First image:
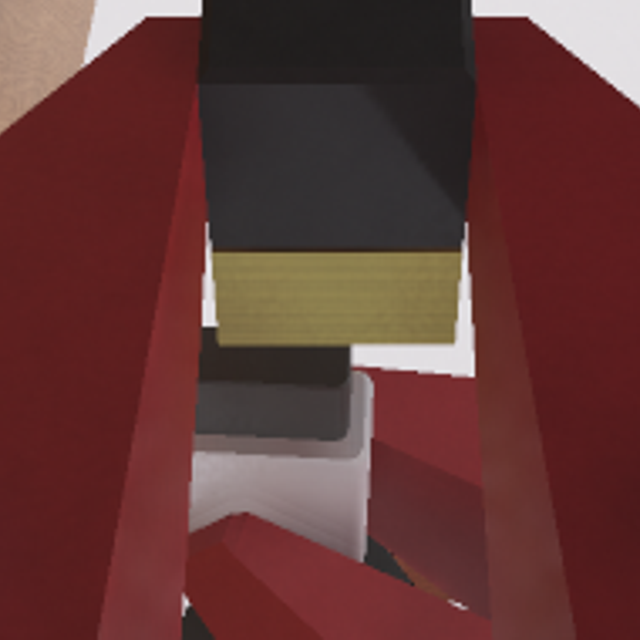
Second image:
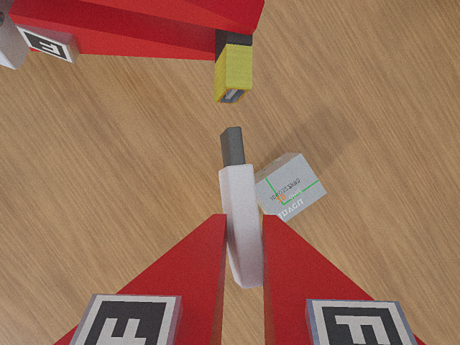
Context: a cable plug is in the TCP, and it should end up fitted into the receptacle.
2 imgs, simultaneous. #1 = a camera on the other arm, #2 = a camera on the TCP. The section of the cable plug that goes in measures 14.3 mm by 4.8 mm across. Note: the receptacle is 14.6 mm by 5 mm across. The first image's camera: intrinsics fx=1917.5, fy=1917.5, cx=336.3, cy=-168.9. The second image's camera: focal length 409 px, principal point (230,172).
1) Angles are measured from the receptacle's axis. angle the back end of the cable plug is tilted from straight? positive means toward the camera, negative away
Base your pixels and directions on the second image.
-2°
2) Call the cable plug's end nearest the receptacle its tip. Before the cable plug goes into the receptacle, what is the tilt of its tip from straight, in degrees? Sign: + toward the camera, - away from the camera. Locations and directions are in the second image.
+2°
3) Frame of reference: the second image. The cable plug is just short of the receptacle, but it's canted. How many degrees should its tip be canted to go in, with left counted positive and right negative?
-8°
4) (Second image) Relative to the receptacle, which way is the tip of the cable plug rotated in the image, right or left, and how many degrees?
Left, 8 degrees
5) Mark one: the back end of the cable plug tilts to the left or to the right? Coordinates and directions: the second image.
right
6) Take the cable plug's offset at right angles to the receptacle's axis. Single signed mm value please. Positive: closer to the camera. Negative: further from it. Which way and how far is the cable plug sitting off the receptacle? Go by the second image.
-6.0
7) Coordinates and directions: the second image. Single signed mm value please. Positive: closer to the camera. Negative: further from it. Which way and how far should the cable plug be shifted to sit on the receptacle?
6.0
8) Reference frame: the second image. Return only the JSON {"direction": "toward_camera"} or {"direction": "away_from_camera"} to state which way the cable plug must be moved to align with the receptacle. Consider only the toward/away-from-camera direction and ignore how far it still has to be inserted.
{"direction": "toward_camera"}
